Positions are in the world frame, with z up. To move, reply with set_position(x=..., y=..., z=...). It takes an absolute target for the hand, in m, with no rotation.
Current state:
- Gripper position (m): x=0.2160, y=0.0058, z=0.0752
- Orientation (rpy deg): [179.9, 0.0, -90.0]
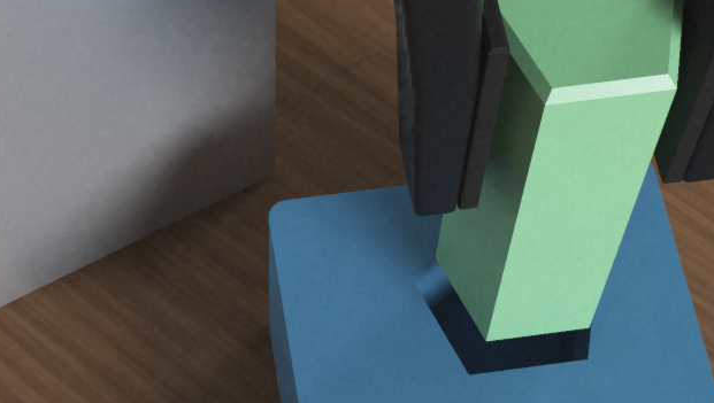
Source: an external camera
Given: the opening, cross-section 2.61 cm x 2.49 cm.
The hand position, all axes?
x=0.2160, y=0.0058, z=0.0752
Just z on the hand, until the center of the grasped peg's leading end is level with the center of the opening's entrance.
set_position(x=0.2160, y=0.0058, z=0.0709)
